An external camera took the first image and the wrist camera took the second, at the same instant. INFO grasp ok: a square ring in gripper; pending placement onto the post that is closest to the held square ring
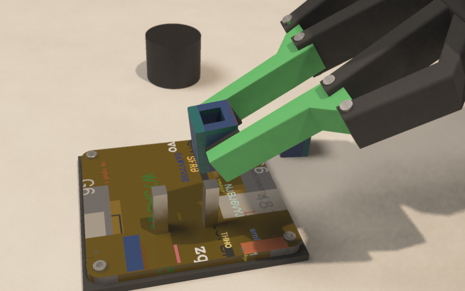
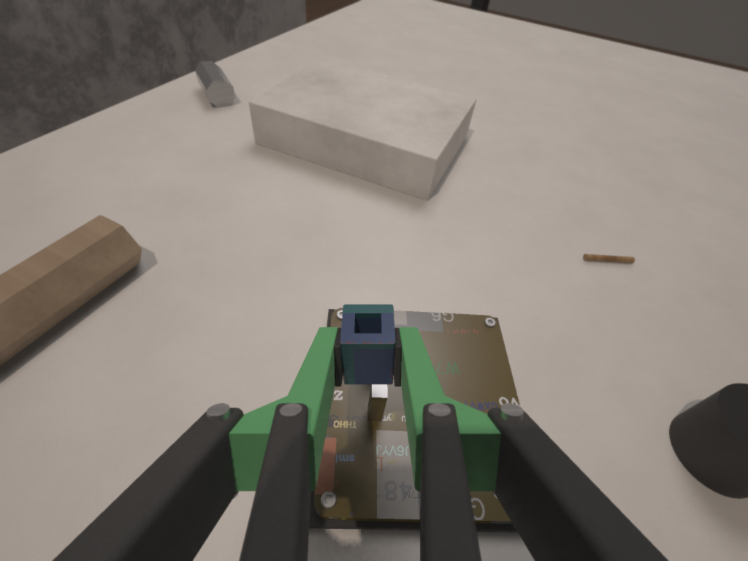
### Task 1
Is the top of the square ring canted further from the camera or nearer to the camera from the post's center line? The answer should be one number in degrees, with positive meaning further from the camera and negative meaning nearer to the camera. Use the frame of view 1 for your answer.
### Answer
-6
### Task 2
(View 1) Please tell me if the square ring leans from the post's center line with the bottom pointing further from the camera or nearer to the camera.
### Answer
Further
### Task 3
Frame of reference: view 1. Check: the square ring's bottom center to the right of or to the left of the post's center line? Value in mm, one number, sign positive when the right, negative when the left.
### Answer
+1.5
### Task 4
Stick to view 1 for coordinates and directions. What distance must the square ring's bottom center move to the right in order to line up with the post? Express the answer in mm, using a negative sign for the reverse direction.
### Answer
-1.5
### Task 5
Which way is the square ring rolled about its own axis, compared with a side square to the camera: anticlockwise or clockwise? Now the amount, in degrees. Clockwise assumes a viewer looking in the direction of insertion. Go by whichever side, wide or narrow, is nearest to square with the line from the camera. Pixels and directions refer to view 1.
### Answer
10° anticlockwise
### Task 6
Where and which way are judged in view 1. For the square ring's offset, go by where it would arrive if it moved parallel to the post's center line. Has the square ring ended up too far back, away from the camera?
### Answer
No
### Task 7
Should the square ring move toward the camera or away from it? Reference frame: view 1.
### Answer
away
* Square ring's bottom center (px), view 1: [215, 156]
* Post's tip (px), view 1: [211, 183]
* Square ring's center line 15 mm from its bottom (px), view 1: [213, 129]
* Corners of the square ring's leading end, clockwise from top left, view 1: [192, 147], [230, 139], [240, 165], [200, 174]
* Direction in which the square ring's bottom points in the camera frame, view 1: [0.04, 0.74, 0.67]
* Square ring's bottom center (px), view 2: [368, 364]
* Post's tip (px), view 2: [379, 389]
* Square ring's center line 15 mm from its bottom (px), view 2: [368, 337]
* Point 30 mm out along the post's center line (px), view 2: [387, 349]
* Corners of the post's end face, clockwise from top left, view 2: [371, 382], [387, 382], [387, 397], [371, 397]
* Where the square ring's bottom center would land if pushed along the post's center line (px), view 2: [365, 389]
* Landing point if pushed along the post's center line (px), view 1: [214, 192]
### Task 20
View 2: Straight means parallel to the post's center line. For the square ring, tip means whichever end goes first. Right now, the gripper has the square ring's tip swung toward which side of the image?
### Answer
Right
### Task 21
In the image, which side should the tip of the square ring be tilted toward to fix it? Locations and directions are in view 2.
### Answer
Left
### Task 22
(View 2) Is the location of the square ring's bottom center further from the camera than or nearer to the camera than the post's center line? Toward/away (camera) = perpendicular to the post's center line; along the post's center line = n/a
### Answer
Nearer
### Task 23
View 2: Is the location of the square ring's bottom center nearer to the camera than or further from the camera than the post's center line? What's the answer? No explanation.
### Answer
Nearer
